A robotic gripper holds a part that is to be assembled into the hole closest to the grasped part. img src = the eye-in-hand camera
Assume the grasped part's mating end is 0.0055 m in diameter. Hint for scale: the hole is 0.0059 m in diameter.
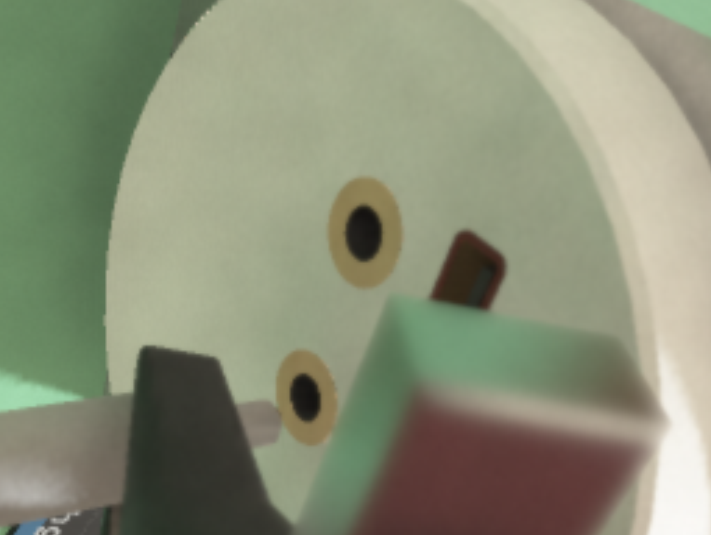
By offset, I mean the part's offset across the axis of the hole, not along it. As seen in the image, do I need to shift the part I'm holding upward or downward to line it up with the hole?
upward
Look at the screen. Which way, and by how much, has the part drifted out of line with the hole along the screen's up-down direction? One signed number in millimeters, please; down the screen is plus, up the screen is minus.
+2.0 mm
